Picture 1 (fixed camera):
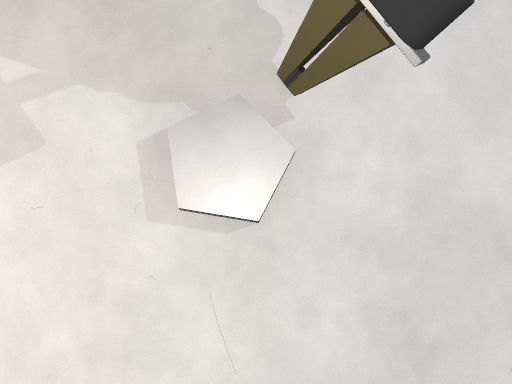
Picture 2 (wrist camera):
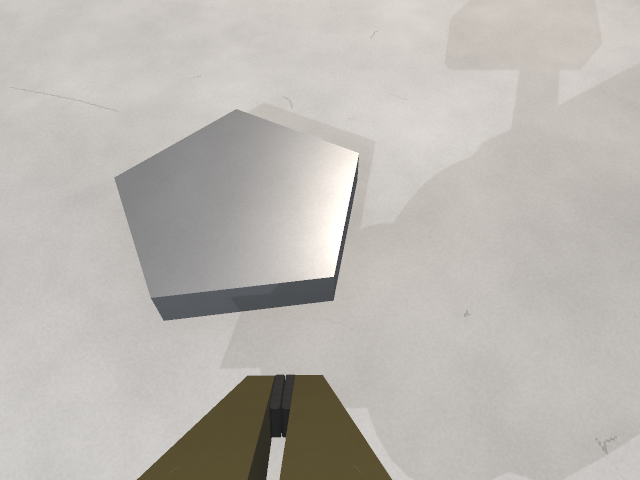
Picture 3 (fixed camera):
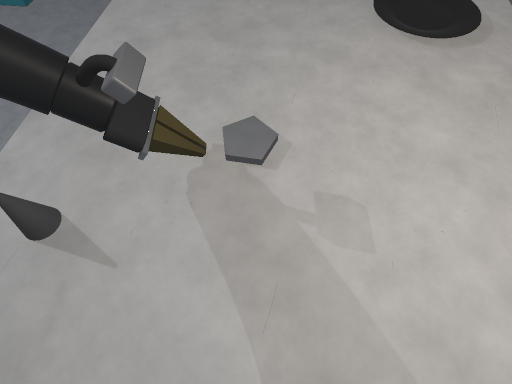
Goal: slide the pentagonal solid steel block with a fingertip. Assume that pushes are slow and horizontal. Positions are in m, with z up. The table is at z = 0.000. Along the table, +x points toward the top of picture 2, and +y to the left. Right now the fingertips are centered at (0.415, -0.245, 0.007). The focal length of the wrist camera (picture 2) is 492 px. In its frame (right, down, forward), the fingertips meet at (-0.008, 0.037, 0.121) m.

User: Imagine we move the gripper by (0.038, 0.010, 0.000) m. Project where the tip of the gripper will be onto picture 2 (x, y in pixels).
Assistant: (258, 260)

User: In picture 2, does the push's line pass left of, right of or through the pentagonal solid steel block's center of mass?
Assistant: Through it

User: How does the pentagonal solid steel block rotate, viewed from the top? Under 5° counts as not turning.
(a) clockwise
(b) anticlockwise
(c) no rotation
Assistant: c

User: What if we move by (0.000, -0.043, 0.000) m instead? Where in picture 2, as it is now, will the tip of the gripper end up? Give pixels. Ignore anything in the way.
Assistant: (458, 387)
